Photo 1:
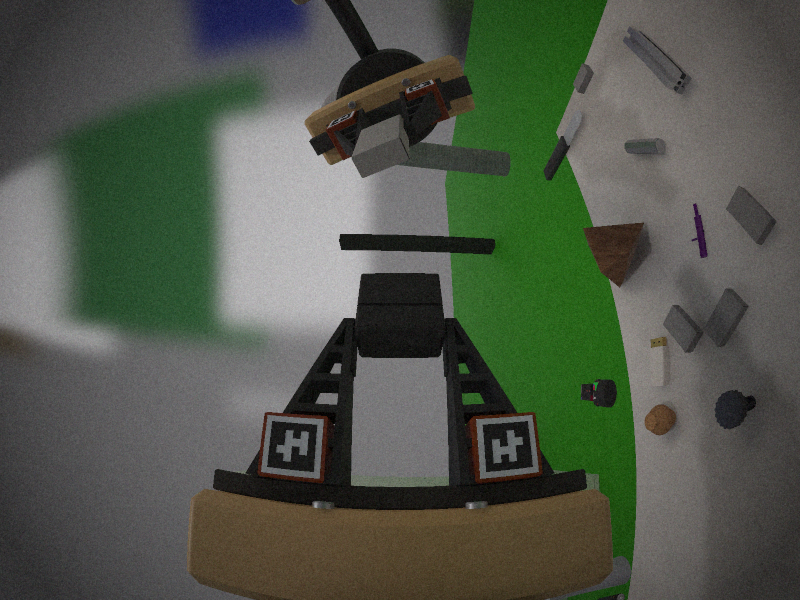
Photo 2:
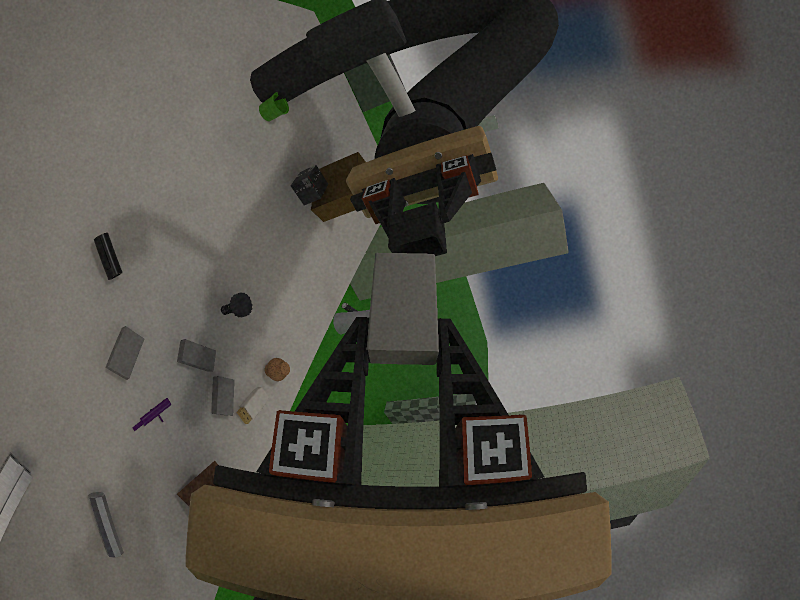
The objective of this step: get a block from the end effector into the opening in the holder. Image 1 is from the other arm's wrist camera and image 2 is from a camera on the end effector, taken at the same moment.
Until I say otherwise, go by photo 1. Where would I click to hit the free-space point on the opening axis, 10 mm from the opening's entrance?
(400, 270)
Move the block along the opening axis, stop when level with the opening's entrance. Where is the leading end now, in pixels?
(374, 205)
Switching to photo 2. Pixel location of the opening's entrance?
(417, 250)
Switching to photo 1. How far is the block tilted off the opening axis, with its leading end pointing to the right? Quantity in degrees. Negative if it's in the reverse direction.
-0.3
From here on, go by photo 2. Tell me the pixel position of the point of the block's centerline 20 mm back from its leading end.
(403, 310)
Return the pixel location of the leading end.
(404, 262)
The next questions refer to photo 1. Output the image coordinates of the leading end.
(380, 158)
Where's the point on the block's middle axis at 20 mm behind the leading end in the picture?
(382, 141)
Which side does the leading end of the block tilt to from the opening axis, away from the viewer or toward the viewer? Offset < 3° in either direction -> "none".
none
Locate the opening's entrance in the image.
(400, 289)
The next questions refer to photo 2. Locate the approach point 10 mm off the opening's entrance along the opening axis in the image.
(418, 265)
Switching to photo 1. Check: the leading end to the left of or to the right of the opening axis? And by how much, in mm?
Left, 9.4 mm
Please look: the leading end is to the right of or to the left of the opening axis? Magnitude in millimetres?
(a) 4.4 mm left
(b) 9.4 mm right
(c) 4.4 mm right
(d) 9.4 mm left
d
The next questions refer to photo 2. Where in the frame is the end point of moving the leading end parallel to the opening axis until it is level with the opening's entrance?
(405, 196)
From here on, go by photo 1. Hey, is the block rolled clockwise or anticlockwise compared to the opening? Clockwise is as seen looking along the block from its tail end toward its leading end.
Clockwise
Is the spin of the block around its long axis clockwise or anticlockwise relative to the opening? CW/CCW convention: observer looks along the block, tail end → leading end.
Clockwise
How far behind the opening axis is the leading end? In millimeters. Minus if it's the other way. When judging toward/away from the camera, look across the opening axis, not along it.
-33.3
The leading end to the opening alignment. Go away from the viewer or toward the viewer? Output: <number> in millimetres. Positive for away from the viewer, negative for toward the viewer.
33.3
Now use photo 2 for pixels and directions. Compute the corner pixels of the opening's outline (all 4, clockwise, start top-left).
(391, 247), (435, 235), (444, 252), (401, 263)
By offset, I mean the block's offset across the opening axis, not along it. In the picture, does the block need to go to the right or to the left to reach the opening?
It needs to go to the right.
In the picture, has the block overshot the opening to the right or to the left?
It has overshot to the left.
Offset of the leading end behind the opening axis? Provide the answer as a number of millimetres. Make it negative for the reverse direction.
-34.2
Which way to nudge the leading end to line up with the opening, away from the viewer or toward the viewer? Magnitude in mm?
Away, 34.2 mm
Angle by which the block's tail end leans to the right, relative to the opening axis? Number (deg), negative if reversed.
-0.2
